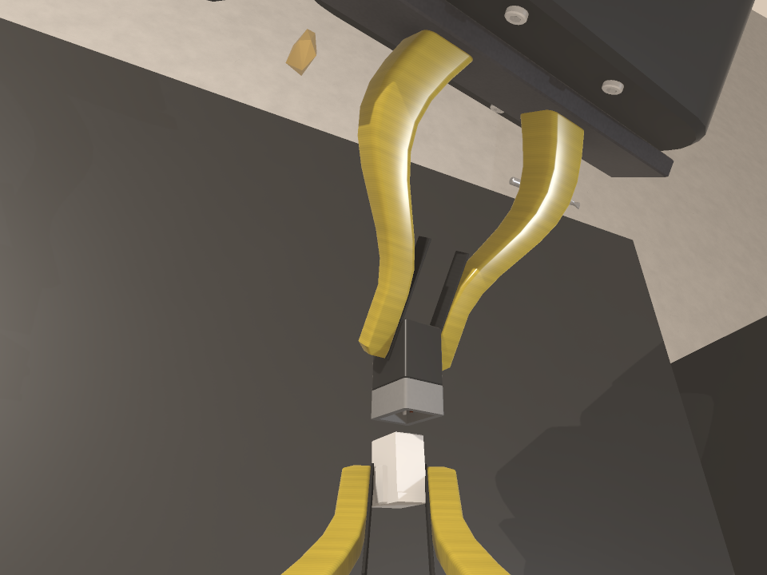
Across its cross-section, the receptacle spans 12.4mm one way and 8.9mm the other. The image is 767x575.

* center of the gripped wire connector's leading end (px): (397, 437)
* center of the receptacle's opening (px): (406, 417)
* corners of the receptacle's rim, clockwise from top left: (379, 419), (406, 410), (435, 415), (406, 423)
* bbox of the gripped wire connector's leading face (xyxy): [371, 431, 423, 443]
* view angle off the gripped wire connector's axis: 78 deg
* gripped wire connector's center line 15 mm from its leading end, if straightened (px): (396, 499)
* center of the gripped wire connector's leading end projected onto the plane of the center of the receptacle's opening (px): (397, 420)
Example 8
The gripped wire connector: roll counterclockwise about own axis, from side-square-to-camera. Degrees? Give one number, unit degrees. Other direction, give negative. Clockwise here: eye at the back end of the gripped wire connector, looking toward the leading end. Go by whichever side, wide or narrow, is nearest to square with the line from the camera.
-32
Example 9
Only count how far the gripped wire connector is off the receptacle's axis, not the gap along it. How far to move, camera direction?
4.2 mm toward the camera.
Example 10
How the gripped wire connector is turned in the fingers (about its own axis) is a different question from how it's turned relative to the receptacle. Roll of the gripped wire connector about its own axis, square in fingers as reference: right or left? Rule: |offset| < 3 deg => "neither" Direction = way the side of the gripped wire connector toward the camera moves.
right
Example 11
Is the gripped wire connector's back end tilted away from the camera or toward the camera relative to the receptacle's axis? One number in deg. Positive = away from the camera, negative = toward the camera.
-1
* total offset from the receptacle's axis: 4.9 mm
